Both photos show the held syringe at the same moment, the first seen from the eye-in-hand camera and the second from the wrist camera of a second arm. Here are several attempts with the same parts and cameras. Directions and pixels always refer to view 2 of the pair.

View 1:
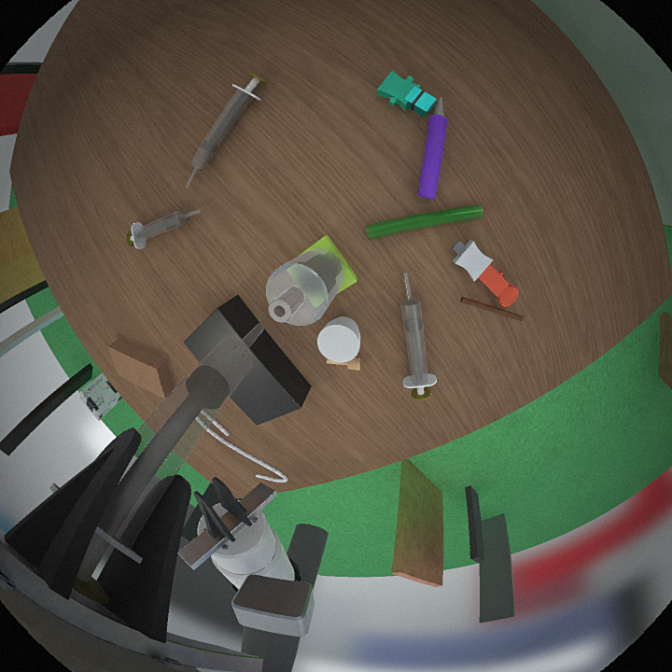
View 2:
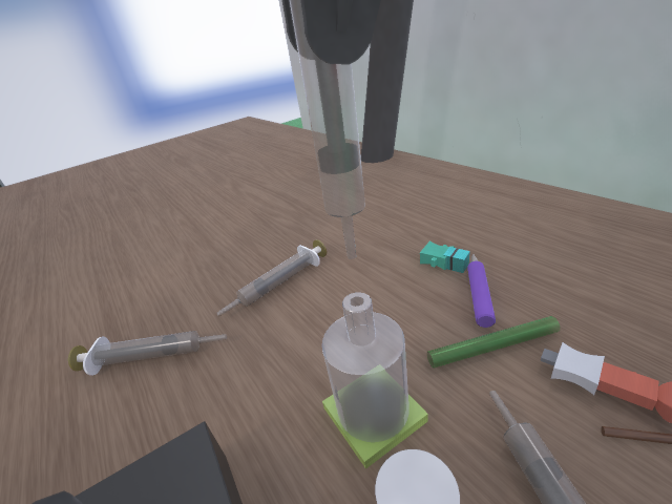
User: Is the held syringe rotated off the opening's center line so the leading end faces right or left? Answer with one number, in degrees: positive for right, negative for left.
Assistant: -0.7
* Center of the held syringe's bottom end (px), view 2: (351, 256)
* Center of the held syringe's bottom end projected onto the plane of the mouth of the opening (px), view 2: (358, 298)

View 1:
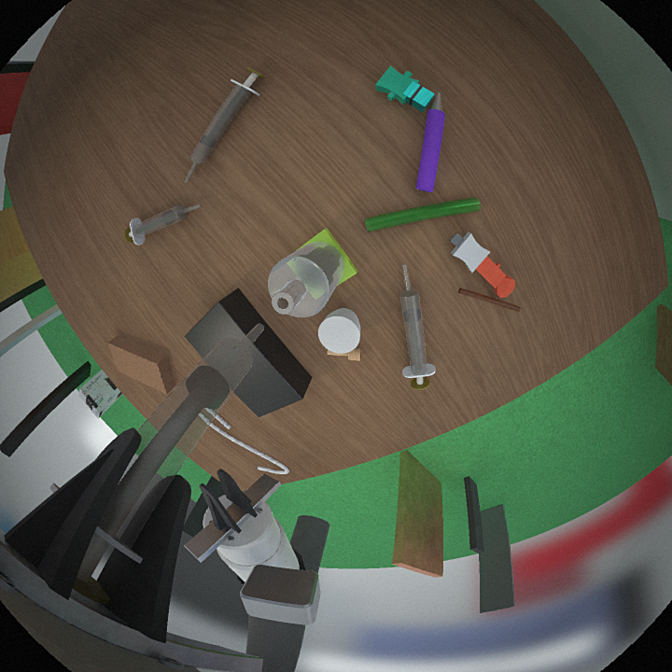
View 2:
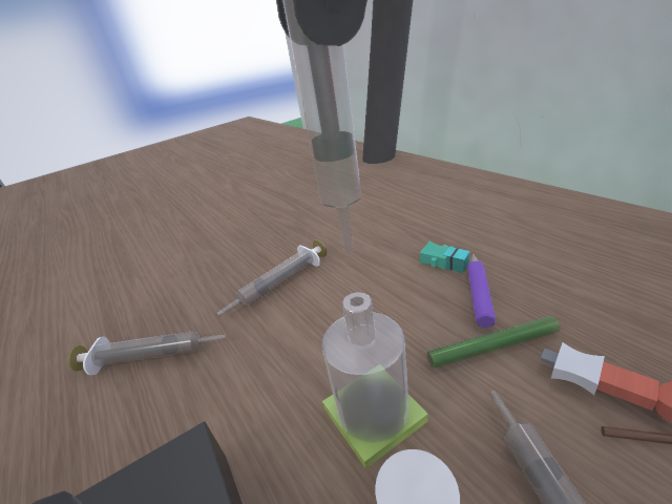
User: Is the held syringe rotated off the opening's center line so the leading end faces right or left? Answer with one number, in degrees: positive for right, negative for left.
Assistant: 0.0
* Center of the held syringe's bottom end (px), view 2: (348, 250)
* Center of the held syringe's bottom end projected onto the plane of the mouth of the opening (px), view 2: (356, 301)

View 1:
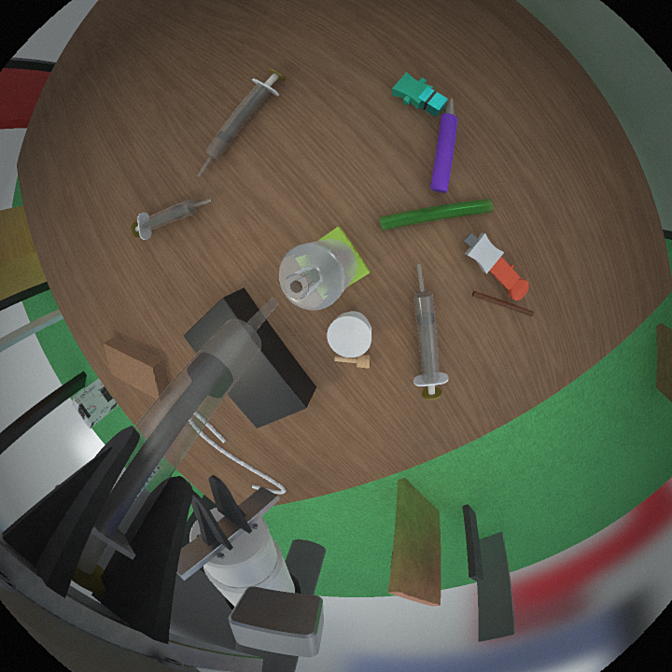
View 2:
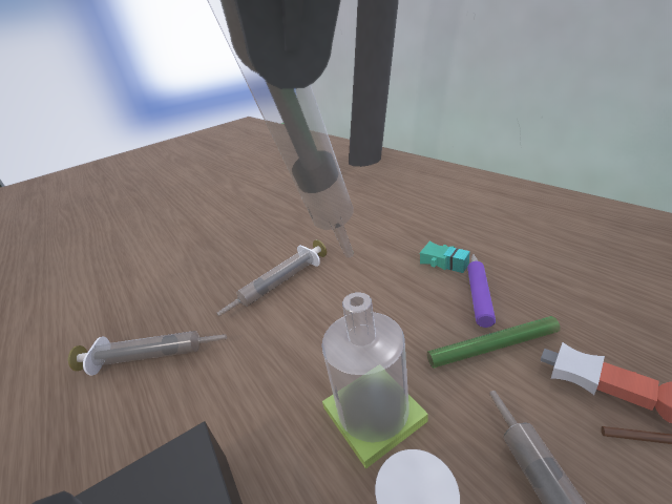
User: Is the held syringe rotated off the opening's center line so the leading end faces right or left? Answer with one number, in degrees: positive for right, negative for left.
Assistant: 9.1
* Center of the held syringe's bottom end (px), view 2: (349, 254)
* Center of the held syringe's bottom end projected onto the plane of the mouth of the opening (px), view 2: (356, 301)
